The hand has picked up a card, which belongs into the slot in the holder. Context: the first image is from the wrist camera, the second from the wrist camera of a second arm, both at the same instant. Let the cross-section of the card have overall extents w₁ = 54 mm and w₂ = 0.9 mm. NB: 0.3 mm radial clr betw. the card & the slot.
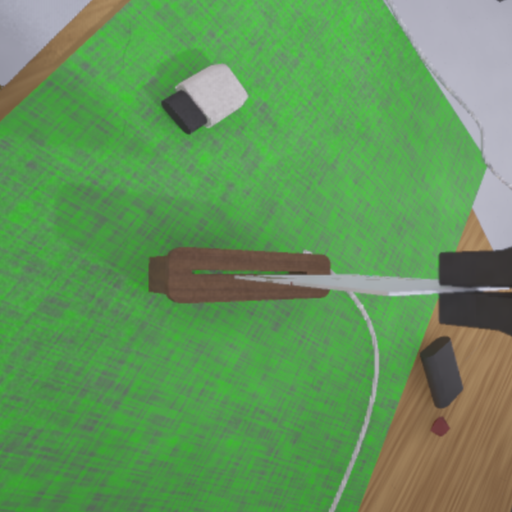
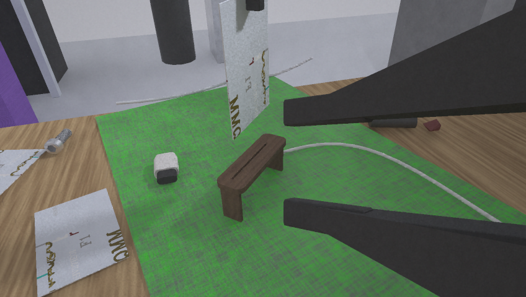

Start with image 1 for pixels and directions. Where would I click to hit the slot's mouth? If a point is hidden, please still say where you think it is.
[256, 272]

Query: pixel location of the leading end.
[302, 276]

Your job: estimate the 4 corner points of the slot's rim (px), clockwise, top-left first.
[194, 269], [305, 271], [305, 274], [194, 273]

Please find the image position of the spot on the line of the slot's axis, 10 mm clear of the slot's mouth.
[266, 272]

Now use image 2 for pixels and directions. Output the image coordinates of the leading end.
[252, 120]

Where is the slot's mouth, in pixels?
[250, 159]

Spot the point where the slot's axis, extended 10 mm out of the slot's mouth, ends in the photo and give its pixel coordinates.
[250, 148]

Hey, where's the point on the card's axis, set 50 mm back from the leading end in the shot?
[248, 54]

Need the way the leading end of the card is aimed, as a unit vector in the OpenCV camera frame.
[0.03, 0.79, 0.61]

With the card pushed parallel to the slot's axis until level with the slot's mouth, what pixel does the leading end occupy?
[254, 157]

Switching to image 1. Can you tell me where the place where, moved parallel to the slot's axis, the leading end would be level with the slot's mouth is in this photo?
[262, 275]

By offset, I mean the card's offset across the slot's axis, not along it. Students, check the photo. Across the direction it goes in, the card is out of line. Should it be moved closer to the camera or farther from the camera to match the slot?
Closer

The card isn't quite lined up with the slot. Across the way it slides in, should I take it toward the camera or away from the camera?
toward

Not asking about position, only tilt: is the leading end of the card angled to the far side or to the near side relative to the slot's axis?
far side

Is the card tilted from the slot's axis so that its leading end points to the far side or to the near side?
far side

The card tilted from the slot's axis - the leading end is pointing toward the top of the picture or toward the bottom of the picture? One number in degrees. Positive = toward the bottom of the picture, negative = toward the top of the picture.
-2

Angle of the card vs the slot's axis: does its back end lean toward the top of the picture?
no
